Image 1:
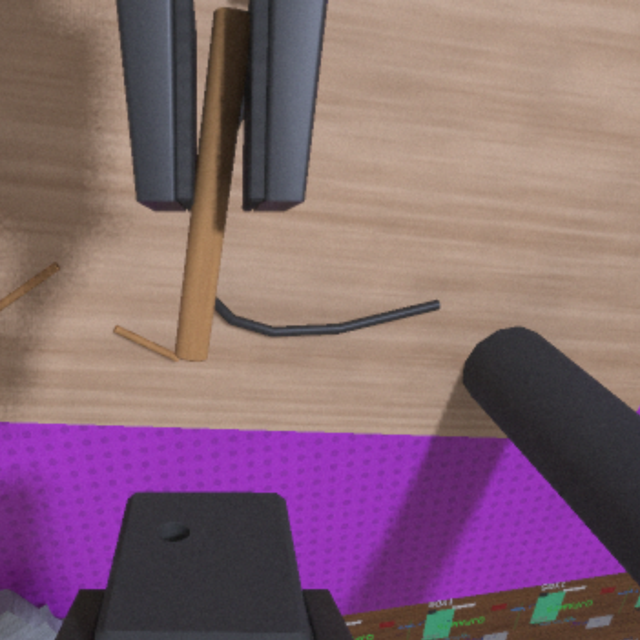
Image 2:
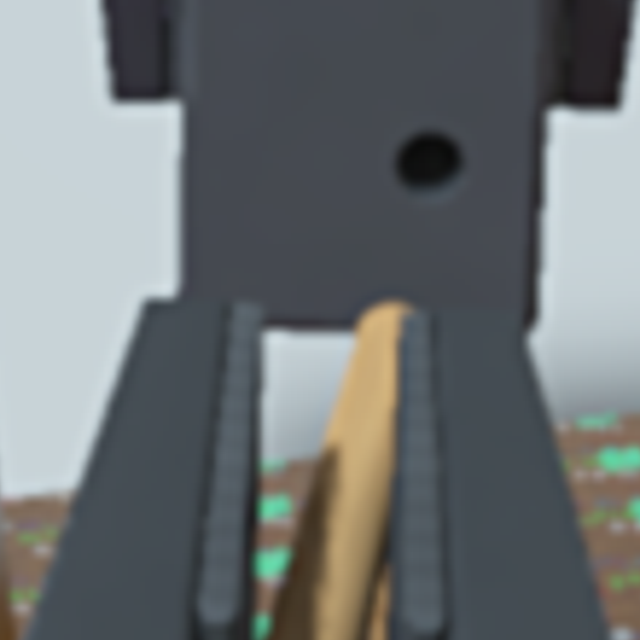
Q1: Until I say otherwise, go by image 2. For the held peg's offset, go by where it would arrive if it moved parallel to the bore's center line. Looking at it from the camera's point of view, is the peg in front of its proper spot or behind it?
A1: behind
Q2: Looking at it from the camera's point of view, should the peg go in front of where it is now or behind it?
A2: front
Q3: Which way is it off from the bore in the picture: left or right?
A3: Left
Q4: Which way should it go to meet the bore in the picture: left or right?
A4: Right
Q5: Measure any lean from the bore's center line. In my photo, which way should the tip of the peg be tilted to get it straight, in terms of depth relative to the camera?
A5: Away from the camera
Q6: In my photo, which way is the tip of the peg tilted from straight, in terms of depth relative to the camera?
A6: Toward the camera
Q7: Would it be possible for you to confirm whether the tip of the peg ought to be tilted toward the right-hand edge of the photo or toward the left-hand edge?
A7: It ought to be tilted toward the left-hand edge.
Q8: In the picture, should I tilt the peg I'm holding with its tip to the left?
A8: Yes
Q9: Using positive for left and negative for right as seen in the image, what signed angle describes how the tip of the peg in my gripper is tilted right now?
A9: -8°
